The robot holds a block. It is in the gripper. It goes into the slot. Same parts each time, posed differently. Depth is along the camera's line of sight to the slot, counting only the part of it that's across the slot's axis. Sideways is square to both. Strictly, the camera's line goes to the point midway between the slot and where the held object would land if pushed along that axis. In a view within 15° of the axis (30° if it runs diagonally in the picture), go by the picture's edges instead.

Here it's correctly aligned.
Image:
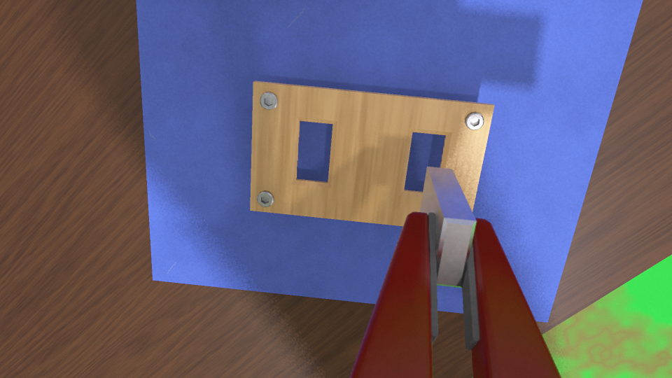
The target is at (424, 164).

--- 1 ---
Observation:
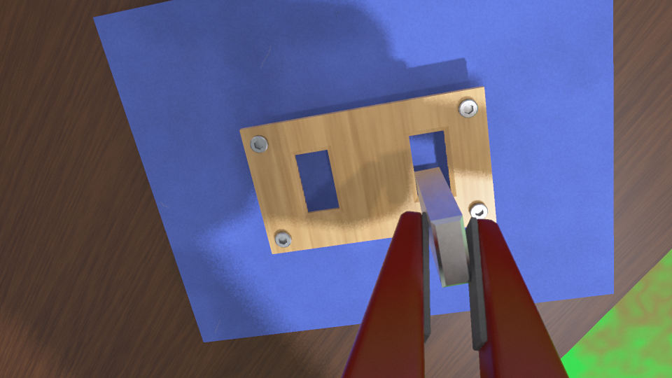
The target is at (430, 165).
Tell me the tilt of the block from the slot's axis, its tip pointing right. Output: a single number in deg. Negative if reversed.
-2

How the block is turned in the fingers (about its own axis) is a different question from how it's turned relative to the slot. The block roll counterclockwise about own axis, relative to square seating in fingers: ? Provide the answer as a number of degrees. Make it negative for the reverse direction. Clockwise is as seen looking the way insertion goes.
18

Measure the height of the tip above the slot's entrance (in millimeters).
20

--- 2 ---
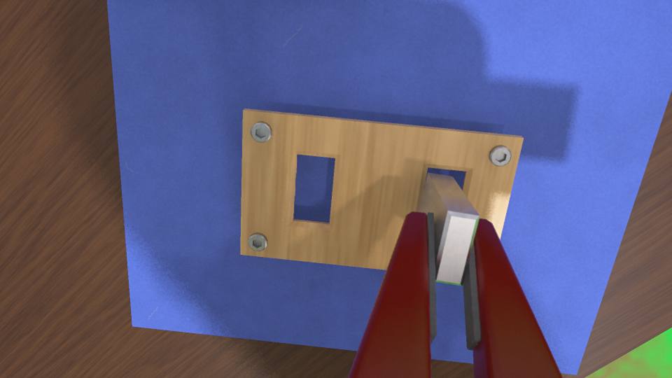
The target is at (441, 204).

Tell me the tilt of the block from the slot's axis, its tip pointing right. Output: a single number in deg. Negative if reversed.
-3

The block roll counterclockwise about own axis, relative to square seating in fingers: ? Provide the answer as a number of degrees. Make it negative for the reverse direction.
-3

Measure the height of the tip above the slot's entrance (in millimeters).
1

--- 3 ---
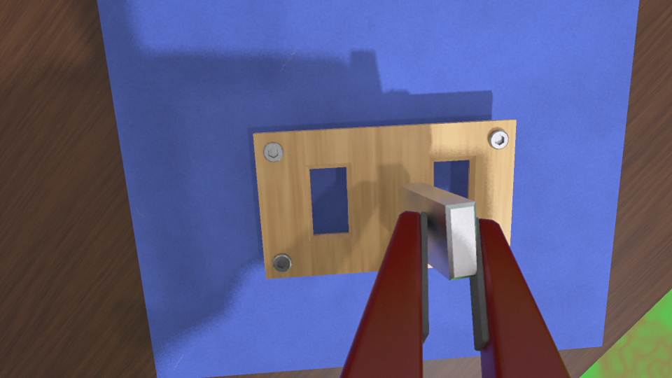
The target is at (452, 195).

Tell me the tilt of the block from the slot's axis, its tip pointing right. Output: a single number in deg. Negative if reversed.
-7

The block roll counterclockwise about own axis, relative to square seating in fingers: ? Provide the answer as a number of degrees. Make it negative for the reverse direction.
11

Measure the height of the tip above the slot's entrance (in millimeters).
9

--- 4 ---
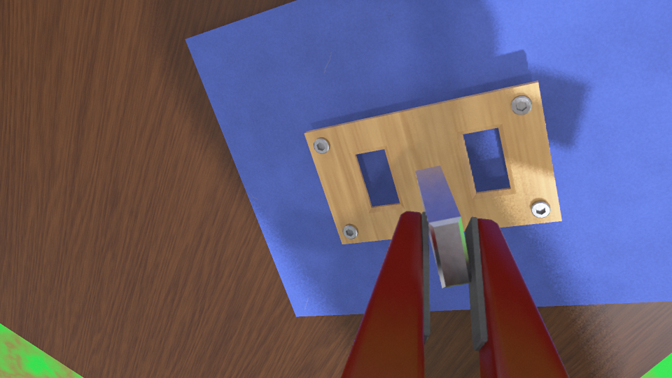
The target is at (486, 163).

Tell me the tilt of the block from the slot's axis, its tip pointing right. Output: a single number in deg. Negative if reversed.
-15

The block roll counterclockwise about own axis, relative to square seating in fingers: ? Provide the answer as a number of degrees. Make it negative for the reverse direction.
19

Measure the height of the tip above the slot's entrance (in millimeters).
24

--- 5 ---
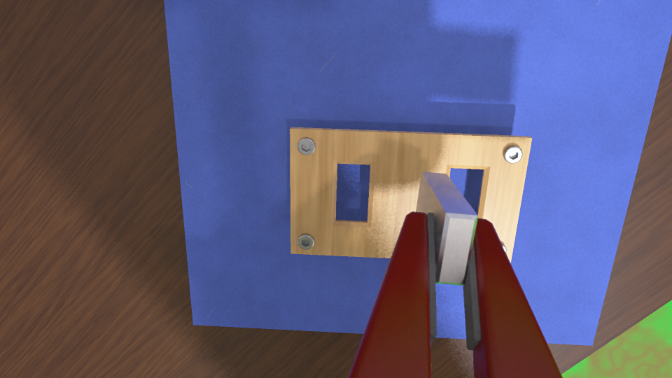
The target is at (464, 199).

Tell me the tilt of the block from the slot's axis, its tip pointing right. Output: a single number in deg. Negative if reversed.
-4

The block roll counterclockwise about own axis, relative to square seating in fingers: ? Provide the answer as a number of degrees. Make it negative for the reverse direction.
0

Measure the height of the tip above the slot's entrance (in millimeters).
23

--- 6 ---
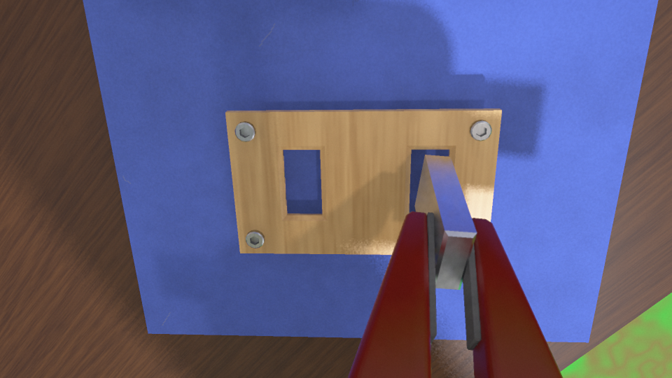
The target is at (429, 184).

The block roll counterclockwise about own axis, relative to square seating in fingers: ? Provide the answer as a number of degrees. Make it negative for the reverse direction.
0

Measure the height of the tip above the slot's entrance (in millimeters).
4

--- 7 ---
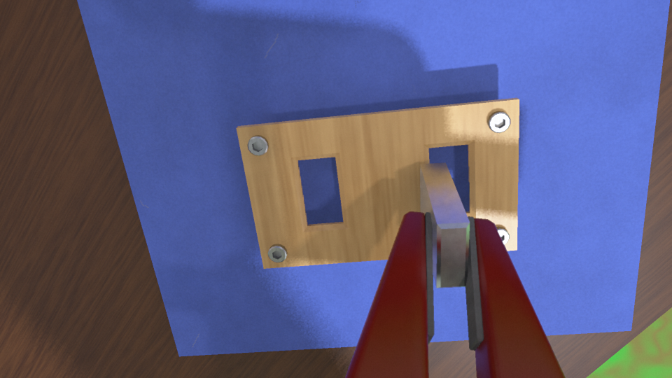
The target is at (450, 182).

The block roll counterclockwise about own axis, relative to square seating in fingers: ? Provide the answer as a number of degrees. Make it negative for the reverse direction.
9

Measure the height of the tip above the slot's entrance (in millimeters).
1
